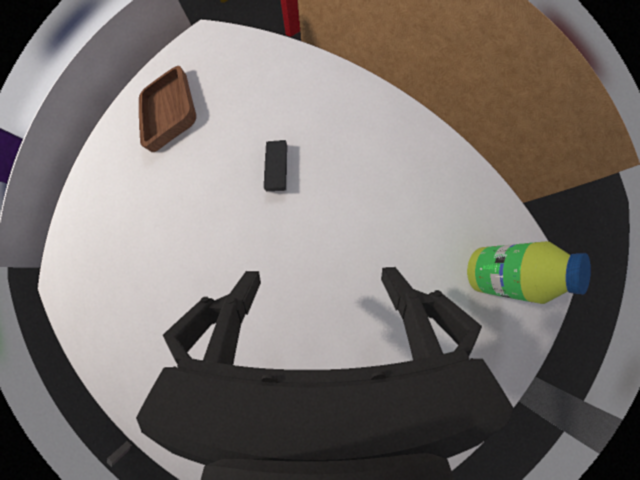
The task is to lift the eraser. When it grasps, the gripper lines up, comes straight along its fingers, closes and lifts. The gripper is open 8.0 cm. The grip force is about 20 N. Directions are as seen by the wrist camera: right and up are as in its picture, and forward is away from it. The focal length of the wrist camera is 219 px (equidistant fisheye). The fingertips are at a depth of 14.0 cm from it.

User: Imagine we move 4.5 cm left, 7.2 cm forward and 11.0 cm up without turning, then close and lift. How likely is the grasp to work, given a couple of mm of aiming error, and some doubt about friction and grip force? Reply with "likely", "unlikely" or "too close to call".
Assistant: likely
